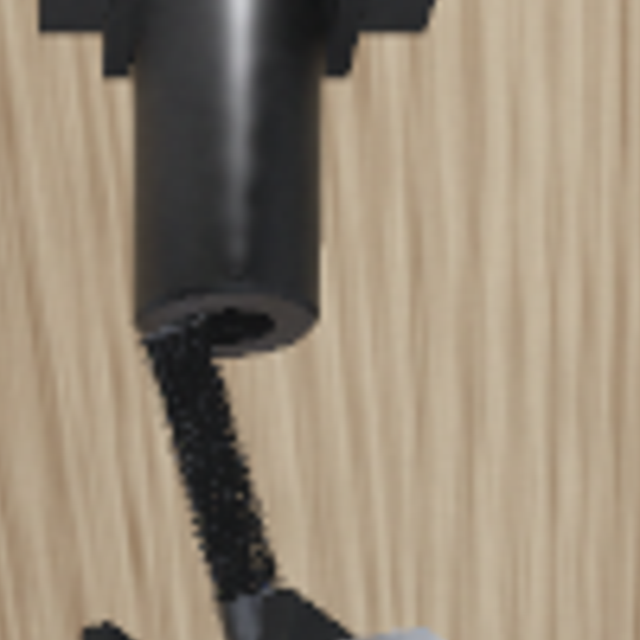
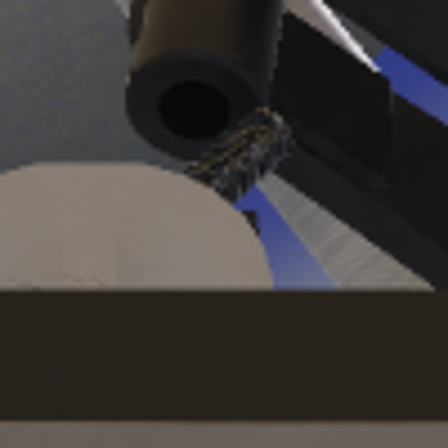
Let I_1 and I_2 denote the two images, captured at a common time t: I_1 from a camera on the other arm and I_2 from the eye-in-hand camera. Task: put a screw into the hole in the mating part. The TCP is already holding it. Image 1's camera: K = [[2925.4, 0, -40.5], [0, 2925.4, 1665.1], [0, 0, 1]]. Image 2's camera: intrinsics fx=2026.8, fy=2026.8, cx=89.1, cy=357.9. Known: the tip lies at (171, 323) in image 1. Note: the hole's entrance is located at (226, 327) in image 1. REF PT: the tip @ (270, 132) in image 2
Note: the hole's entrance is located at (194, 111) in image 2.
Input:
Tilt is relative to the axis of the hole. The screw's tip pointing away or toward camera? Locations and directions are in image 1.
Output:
toward

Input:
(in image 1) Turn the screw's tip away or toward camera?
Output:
away

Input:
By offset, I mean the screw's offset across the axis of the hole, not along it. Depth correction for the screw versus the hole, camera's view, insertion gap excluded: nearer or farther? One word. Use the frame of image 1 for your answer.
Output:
farther

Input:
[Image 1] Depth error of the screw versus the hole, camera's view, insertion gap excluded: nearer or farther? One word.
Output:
nearer

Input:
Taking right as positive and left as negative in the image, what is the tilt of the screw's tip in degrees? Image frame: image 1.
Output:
-17.2°

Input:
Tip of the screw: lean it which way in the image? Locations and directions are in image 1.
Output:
Right
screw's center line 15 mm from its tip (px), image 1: (255, 615)
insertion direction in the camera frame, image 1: [0.00, -1.00, -0.08]
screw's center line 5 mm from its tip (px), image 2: (227, 171)
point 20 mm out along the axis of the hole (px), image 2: (153, 310)
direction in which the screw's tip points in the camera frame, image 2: [0.63, -0.58, 0.52]
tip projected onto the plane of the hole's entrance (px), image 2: (272, 120)
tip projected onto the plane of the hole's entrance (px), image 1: (171, 295)
